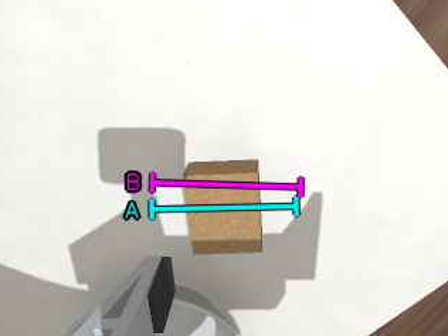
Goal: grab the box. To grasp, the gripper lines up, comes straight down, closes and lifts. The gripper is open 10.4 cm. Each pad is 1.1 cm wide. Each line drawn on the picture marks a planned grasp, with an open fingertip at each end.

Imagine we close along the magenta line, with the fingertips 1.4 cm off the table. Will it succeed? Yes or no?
Yes
